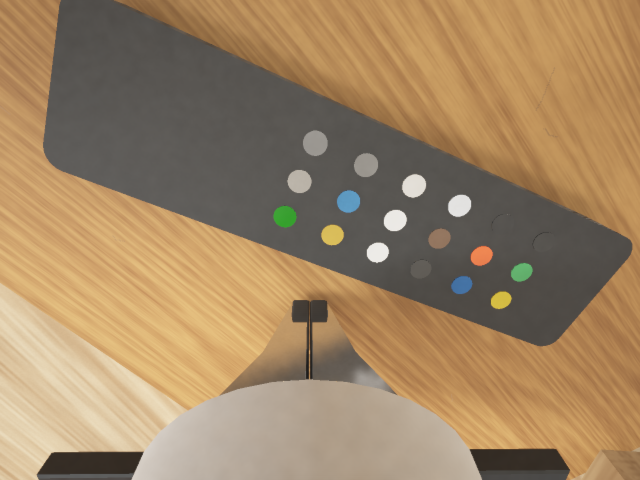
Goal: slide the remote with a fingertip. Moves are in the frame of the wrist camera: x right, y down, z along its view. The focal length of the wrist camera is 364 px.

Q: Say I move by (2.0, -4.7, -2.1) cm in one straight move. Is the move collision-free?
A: No.
